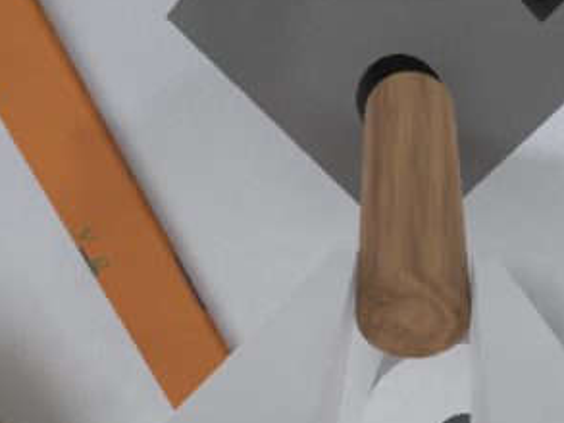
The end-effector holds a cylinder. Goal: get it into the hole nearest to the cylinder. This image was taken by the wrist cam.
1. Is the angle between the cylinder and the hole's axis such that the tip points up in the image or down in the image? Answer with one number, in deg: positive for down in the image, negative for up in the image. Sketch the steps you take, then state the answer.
Tip at [409, 108]
30 mm back along its center line: [412, 230]
If it were straight, that would be at [378, 165]
The difference has a component of 67.4 px down in the image
At about 8.17 px/mm, that's 67.4 / 8.17 = 8.2 mm
Its tail end leans asin(8.2 / 30) = 16° that way, so its tip points up in the image
Final answer: -16

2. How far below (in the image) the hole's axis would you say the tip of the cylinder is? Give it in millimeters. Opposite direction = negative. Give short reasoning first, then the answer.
Tip at [409, 108], hole at [400, 101]
Gap along the axis ≈ 1.6 mm
Pushed straight in, it lands at [411, 105]
Its miss has a component of 4.4 px down in the image
Scale that way ≈ 6.99 px/mm
Offset = 4.4 / 6.99 = 0.6 mm
Final answer: 0.6

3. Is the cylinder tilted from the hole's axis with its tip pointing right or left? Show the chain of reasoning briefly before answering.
Tip at [409, 108]
30 mm back along its center line: [412, 230]
If it were straight, that would be at [378, 165]
The difference has a component of 31.8 px right
At about 8.32 px/mm, that's 31.8 / 8.32 = 3.8 mm
Its tail end leans asin(3.8 / 30) = 7° that way, so its tip points left
Final answer: Left

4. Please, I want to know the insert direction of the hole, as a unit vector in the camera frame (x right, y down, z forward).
[0.12, -0.49, 0.86]
